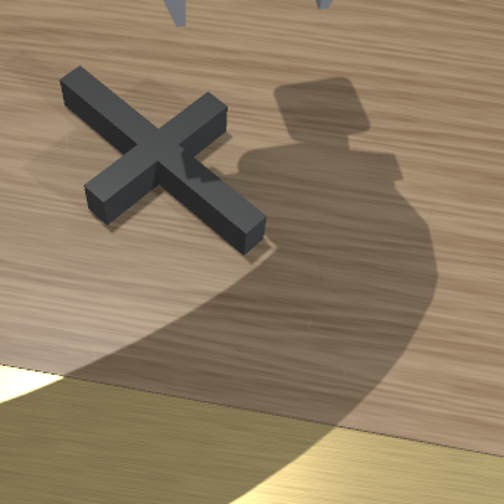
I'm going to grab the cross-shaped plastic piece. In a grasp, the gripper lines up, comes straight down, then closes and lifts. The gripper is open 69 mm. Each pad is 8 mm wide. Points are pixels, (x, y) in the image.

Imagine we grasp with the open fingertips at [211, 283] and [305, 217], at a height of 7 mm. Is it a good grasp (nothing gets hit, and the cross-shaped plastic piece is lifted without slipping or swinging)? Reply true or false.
false
